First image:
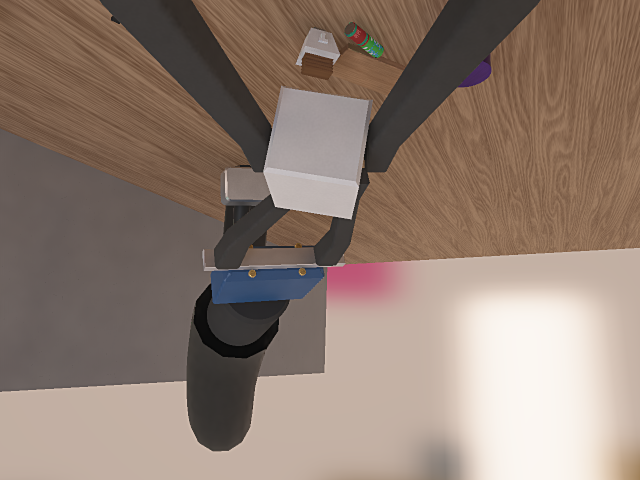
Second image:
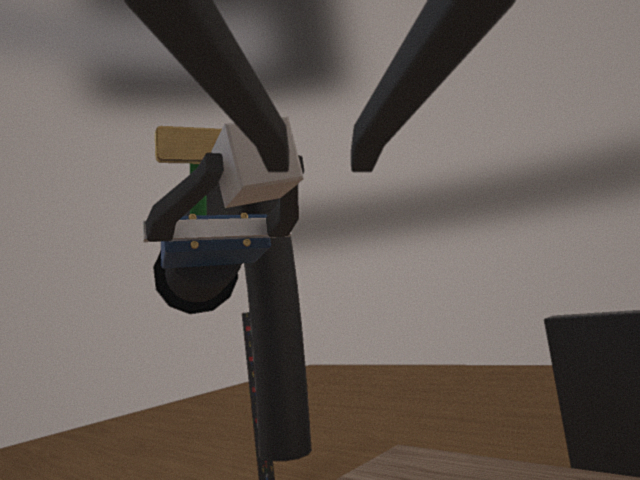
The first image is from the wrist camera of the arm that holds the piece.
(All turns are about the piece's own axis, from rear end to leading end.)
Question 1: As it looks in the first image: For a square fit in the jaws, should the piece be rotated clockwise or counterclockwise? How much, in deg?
counterclockwise, 10°
